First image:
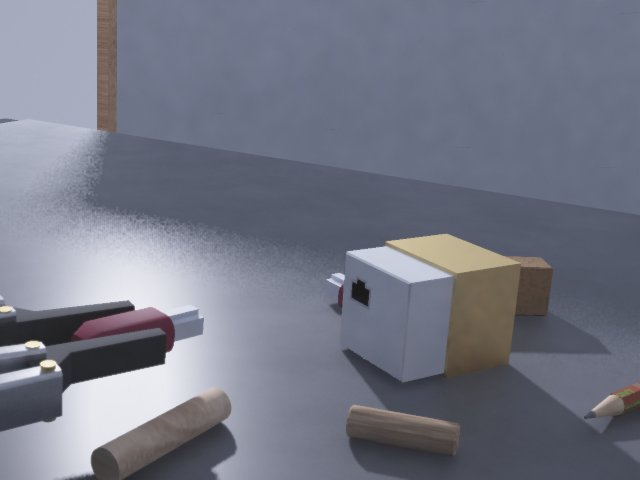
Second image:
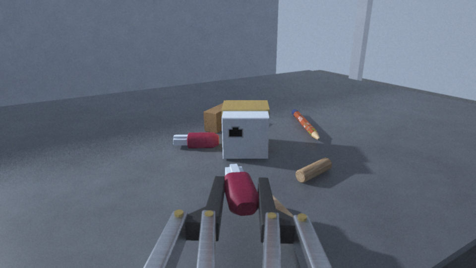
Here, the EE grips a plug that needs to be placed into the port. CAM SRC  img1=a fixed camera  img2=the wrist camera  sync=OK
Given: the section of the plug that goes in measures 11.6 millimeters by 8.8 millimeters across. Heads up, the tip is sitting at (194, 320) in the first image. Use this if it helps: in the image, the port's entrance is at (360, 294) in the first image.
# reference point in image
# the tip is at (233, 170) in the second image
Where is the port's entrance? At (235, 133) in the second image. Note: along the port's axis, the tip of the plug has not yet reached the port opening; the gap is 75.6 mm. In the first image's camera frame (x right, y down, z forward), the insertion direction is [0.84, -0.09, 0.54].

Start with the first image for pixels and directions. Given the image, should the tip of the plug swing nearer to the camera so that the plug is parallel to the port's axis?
yes
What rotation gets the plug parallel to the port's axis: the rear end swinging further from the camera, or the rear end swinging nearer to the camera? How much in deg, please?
11° further
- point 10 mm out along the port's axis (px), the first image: (340, 297)
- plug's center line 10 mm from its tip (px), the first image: (171, 326)
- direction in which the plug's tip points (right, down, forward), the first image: [0.71, -0.14, 0.69]
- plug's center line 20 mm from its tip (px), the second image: (238, 185)
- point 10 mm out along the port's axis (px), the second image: (235, 137)
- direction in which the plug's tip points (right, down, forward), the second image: [-0.18, -0.36, 0.92]
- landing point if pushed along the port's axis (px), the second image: (236, 132)
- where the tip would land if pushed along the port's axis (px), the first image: (361, 293)
